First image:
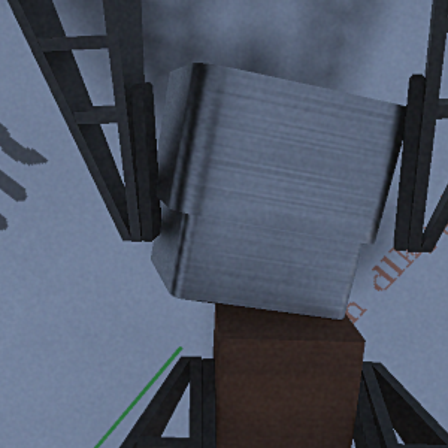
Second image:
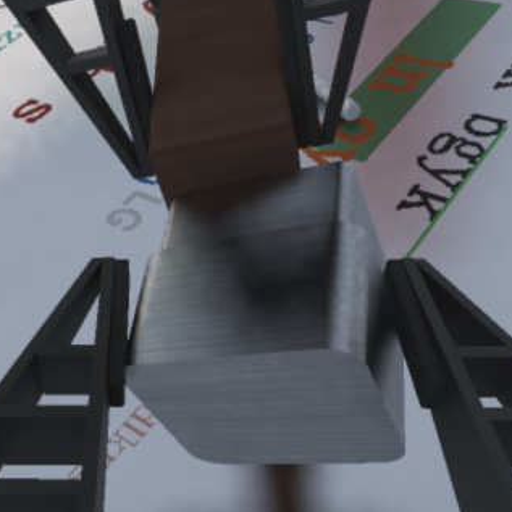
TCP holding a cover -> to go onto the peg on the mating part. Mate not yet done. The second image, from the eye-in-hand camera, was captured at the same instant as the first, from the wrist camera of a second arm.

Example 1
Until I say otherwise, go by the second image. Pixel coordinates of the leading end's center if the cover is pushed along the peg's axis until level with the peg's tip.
(282, 227)

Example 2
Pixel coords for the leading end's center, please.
(283, 237)

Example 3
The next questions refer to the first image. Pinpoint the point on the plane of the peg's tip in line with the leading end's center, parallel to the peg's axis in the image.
(238, 301)

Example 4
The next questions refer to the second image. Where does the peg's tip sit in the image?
(231, 190)

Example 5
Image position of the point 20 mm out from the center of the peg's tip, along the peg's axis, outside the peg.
(234, 285)

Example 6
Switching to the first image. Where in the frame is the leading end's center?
(239, 287)

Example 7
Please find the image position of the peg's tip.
(283, 318)

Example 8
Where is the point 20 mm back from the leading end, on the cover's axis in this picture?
(263, 173)

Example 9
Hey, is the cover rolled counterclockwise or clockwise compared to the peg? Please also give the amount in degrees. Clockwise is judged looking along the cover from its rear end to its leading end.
10° counterclockwise

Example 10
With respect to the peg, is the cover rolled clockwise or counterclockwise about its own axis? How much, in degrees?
10° counterclockwise

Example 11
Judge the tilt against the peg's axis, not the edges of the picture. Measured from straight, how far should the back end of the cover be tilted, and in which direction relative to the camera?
3°, toward the camera

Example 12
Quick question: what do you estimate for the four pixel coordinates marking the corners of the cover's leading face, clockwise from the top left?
(149, 258), (291, 279), (347, 322), (170, 298)

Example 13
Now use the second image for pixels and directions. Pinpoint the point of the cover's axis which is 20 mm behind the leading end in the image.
(272, 337)

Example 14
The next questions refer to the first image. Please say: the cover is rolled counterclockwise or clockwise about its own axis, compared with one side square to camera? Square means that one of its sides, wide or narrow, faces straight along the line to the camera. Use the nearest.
counterclockwise

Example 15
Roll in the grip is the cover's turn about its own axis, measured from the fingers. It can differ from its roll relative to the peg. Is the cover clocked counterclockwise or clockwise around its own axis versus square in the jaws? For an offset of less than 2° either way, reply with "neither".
counterclockwise

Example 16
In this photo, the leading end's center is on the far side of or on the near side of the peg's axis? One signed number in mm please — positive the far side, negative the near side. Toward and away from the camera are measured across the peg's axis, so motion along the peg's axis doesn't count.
9.4

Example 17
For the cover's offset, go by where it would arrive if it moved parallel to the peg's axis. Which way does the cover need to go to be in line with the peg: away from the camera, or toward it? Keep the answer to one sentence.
It needs to go toward the camera.

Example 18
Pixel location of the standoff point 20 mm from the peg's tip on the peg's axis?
(294, 194)

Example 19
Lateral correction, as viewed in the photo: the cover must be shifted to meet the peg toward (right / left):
Right

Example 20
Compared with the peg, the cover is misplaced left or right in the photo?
Left

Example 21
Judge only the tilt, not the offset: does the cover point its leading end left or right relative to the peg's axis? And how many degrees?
8° left

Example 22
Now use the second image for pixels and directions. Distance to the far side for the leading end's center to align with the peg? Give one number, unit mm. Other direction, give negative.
-9.4

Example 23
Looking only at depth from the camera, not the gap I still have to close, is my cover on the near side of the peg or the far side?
It's on the far side.
